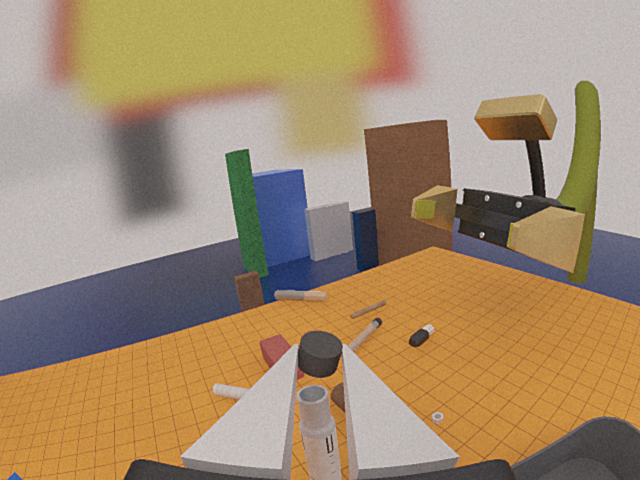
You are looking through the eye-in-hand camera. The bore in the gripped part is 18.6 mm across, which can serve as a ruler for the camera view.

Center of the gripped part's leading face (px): [317, 363]
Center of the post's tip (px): [312, 393]
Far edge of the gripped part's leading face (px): [316, 350]
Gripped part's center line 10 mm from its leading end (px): [320, 349]
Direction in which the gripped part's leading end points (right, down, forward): [-0.16, 0.92, 0.35]
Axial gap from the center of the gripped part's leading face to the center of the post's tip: 18 mm
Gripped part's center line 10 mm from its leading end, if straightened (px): [315, 347]
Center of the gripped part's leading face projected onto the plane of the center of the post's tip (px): [320, 390]

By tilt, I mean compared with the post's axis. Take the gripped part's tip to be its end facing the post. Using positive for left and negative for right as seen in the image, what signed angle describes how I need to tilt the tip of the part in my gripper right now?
-14°

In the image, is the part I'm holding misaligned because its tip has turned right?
No

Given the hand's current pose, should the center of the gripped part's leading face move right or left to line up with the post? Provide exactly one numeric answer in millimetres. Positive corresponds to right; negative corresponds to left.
-5

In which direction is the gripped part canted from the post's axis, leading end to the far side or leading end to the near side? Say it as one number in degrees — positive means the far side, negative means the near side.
12
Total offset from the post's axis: 5 mm
